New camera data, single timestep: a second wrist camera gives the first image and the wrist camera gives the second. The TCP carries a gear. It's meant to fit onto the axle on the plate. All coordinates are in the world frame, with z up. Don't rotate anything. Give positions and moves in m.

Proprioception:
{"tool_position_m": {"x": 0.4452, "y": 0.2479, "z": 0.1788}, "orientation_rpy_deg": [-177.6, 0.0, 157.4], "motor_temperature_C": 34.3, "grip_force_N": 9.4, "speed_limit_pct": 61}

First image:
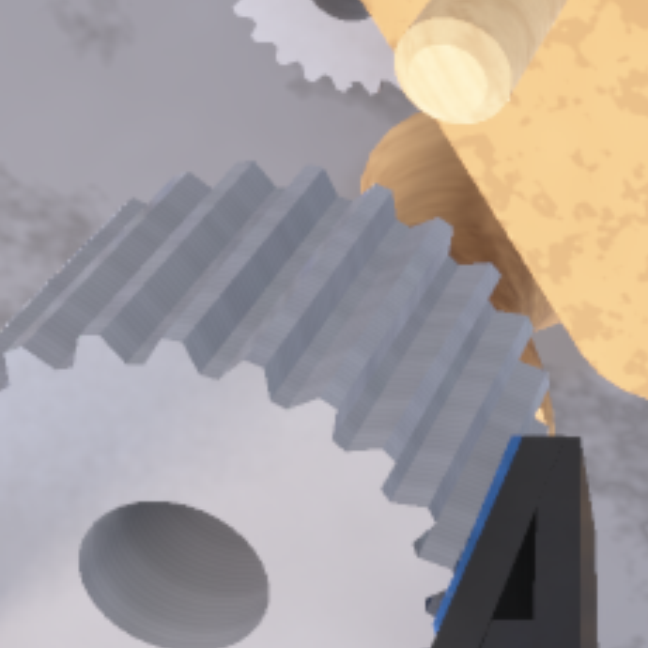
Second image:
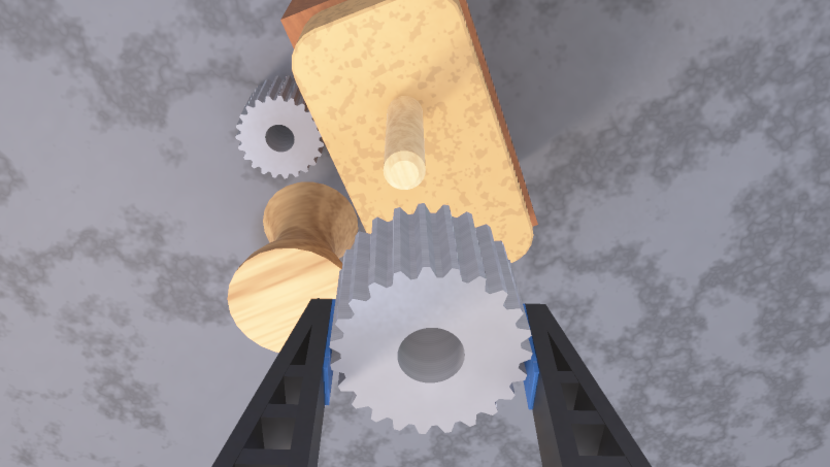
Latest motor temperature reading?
34.3 C
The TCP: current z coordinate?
0.1788
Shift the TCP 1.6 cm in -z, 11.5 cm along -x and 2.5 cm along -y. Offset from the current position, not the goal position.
{"x": -0.1150, "y": -0.0250, "z": -0.0160}
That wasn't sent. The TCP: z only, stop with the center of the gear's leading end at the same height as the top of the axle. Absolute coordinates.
{"x": 0.4452, "y": 0.2479, "z": 0.1300}
